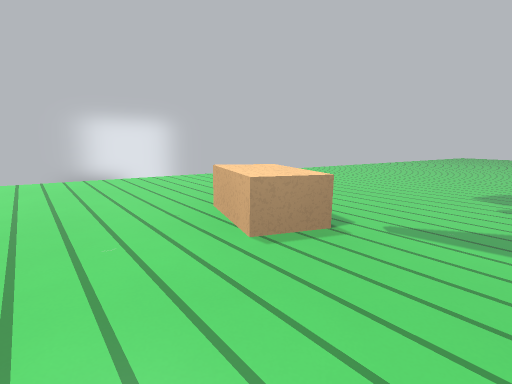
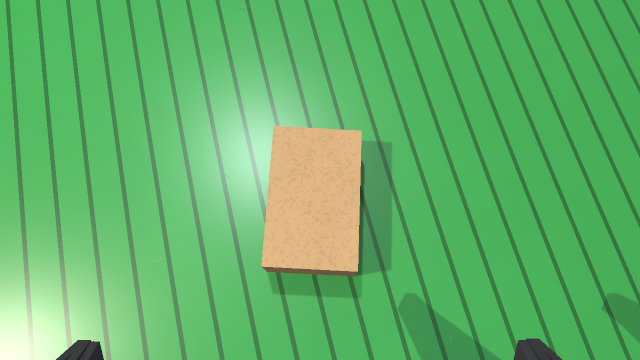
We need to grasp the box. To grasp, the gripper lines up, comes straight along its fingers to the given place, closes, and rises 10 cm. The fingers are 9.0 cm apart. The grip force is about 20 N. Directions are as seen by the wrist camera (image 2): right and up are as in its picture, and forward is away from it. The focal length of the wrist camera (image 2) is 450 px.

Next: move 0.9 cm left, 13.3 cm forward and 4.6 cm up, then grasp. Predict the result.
It's held firmly, and lifts cleanly.

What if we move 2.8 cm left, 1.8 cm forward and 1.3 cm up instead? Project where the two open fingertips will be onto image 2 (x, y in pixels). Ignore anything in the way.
[30, 278] and [378, 278]
